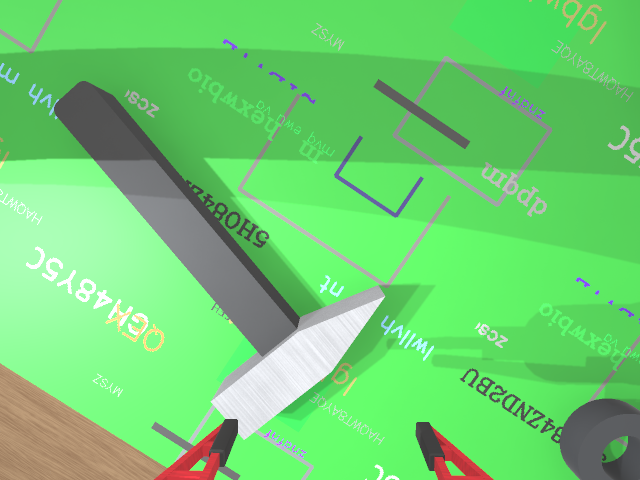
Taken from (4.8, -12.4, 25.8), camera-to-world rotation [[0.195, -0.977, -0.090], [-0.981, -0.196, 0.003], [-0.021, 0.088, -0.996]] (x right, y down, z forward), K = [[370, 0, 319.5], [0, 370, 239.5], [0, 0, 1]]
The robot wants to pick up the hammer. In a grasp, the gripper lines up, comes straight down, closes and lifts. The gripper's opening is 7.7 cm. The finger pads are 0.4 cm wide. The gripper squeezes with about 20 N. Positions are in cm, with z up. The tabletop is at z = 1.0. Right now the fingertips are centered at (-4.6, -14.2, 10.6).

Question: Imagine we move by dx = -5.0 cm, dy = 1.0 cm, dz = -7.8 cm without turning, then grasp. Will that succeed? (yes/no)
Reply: no

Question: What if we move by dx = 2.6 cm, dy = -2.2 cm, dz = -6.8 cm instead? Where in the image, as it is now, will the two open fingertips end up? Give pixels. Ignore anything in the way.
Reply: (307, 327) and (433, 328)

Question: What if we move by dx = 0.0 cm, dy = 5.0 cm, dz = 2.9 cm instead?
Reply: (82, 446) and (297, 450)

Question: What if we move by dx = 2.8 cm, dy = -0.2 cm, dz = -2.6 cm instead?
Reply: (263, 344) and (418, 346)

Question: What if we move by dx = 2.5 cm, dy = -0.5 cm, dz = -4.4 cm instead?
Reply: (274, 338) and (416, 340)

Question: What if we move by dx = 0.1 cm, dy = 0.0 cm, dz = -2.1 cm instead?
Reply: (249, 398) and (405, 400)
